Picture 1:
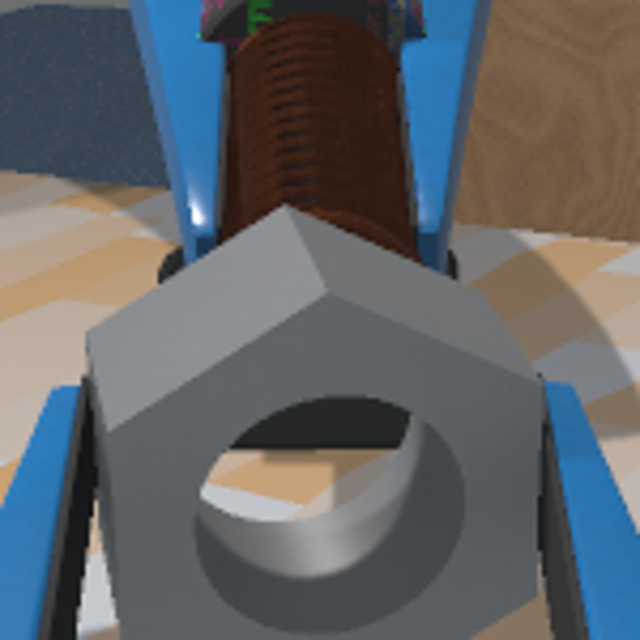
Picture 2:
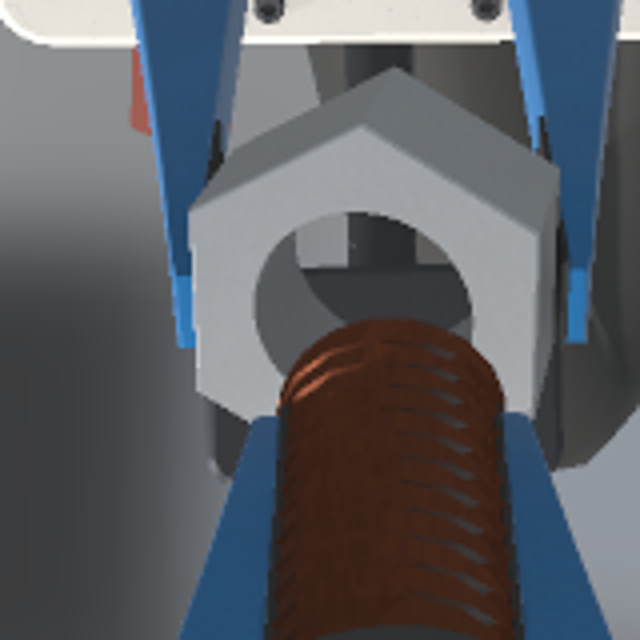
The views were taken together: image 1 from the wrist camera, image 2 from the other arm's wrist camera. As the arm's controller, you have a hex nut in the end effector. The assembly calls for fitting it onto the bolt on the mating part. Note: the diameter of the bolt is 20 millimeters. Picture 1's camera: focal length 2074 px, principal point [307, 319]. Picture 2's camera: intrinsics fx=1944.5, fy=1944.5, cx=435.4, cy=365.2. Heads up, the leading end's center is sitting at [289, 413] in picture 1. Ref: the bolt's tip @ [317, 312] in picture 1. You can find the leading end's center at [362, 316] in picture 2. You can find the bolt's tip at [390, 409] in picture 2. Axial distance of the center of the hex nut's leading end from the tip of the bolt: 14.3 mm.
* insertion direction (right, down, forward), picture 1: [-0.01, -0.53, 0.85]
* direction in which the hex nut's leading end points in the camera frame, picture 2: [-0.16, 0.43, -0.89]
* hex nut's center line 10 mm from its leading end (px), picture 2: [382, 274]
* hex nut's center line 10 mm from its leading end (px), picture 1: [313, 472]
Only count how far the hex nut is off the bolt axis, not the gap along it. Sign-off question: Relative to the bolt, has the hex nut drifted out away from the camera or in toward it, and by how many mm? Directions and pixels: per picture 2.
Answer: In toward the camera, 0.7 mm
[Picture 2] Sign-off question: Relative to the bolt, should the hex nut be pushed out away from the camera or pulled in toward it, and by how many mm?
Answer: Out away from the camera, 0.7 mm
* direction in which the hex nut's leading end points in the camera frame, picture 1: [-0.19, -0.42, 0.89]
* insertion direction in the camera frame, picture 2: [0.03, 0.54, -0.84]
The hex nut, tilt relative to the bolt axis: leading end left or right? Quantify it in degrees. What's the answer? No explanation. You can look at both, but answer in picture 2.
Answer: 10.8° left
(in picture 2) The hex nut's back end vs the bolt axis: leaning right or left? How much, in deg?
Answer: 10.8° right
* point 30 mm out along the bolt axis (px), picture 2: [388, 240]
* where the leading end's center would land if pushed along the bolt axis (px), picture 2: [361, 402]
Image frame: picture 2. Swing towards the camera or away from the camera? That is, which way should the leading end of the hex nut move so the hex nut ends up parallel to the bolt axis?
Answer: away
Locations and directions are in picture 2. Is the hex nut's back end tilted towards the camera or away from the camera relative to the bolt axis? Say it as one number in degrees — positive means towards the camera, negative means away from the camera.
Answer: -6.4
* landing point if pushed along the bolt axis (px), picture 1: [289, 320]
